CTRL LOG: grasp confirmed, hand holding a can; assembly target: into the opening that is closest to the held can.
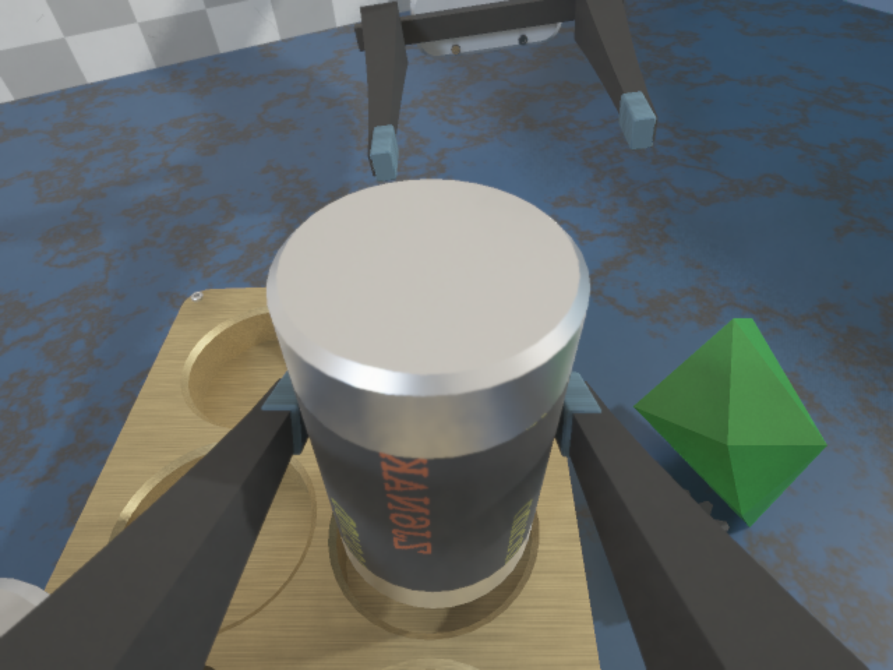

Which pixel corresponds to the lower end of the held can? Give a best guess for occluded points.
(435, 510)
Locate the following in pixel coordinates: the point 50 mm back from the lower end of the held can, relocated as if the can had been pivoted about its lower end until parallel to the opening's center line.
(419, 401)
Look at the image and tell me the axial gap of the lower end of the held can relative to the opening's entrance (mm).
10.7 mm
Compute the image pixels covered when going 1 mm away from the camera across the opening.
3.3
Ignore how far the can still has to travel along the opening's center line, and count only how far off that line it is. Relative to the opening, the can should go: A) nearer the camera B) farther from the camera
B
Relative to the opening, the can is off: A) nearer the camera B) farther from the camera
A
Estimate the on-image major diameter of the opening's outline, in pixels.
199 px
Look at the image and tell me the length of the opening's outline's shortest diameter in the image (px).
188 px
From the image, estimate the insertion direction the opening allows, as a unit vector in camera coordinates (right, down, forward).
[0.05, 0.69, 0.73]
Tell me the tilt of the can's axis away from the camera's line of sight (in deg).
26°
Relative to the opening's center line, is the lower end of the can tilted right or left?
left
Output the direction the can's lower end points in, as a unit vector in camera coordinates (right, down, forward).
[0.00, 0.69, 0.73]
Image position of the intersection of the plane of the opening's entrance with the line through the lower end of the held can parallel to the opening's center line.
(437, 527)
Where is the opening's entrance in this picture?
(433, 524)
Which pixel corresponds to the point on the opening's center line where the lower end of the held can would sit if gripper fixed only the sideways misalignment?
(430, 507)
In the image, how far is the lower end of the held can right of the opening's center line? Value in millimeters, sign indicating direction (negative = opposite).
1.2
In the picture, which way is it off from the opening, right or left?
right
